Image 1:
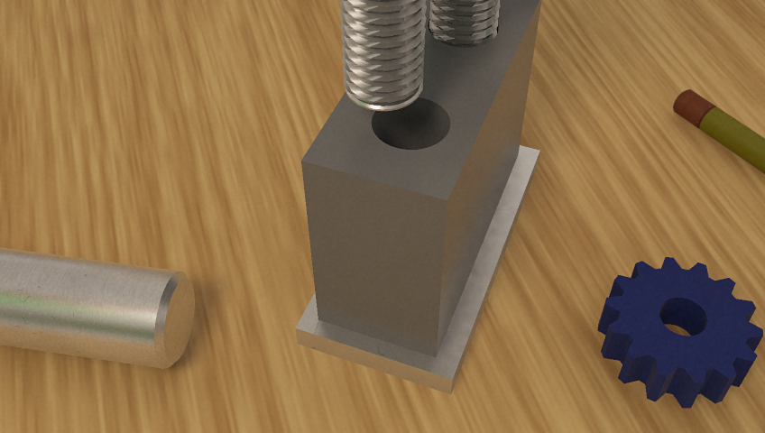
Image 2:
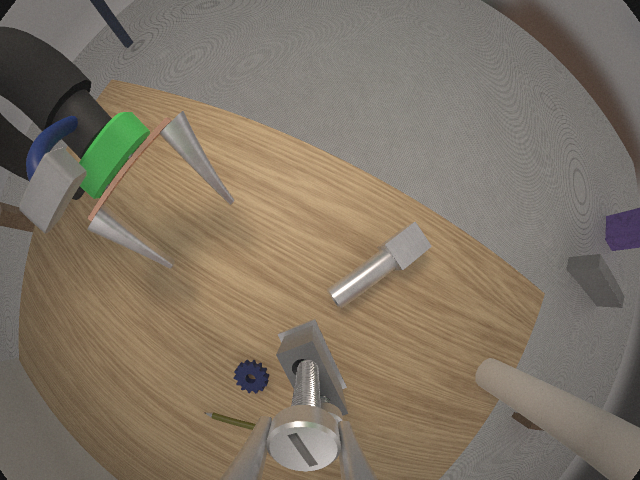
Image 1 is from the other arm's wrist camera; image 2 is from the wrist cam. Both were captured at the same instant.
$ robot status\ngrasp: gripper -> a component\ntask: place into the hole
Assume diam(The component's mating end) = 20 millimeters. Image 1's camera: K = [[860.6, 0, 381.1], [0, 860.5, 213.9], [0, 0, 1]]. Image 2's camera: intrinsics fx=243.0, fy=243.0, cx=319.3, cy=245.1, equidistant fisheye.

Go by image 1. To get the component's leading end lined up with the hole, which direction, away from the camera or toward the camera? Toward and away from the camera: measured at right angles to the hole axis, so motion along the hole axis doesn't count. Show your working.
Image 1: tip at [383, 87], hole at [410, 122]
Image 2: tip at [308, 369], hole at [302, 368]
Let g be the gap along the axis, d the offset away from image 1's camera, and s the offset to the right in image 1
s ≈ -7.0 mm
In image 1 it looks 8.5 mm out along the axis: 0.75 g + 0.67 d + 0.01 s = 8.5
In image 2 it looks 5.2 mm across the axis (right is positive): 0.77 d - 0.64 s = 5.2
Solving: g = 10.6 mm, d = 0.9 mm
Answer: Toward
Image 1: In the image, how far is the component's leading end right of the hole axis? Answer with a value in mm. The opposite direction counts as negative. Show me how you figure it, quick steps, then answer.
Tip at [383, 87], hole at [410, 122]
Gap along the axis ≈ 10.7 mm
Pushed straight in, it lands at [383, 119]
Its miss has a component of 27.2 px left
Scale that way ≈ 3.87 px/mm
Offset = 27.2 / 3.87 = 7.0 mm
Answer: -7.0
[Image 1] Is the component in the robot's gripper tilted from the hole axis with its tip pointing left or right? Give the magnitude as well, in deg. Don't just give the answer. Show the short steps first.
Tip at [383, 87]
20 mm back along its center line: [383, 20]
If it were straight, that would be at [383, 20]
The difference has a component of 0.3 px right
At about 4.3 px/mm, that's 0.3 / 4.3 = 0.1 mm
Its rear end leans asin(0.1 / 20) = 0° that way
Answer: 0 degrees
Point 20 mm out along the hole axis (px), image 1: [412, 60]
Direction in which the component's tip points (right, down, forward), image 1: [0.00, 0.67, 0.74]
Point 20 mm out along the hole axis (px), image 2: [301, 377]
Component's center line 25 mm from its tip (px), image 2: [307, 380]
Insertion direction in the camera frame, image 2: [-0.02, 0.10, 0.99]
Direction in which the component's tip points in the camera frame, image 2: [-0.02, 0.10, 1.00]
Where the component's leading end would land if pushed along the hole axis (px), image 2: [308, 364]
